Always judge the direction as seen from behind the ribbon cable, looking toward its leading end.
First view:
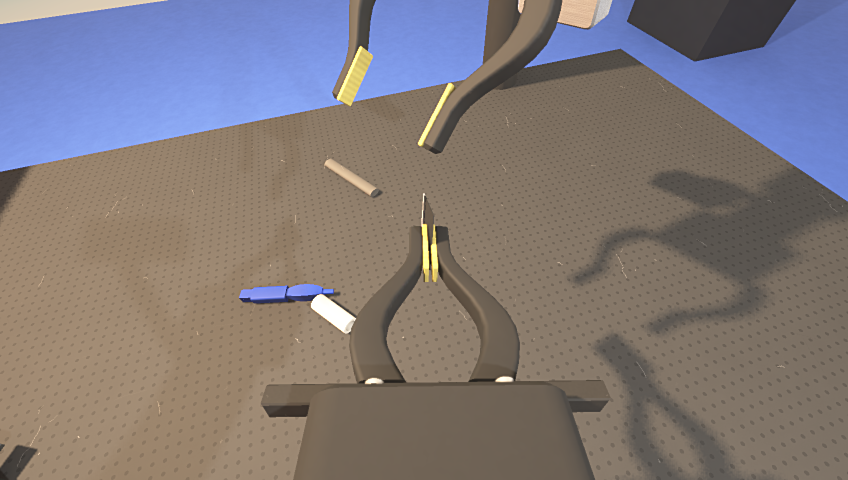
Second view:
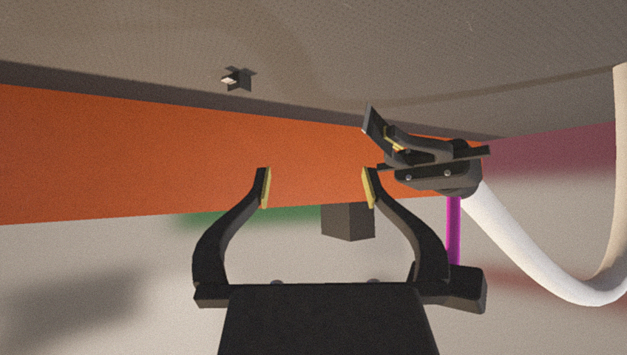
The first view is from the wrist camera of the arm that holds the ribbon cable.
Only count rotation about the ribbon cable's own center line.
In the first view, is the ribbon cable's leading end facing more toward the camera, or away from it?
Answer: Away
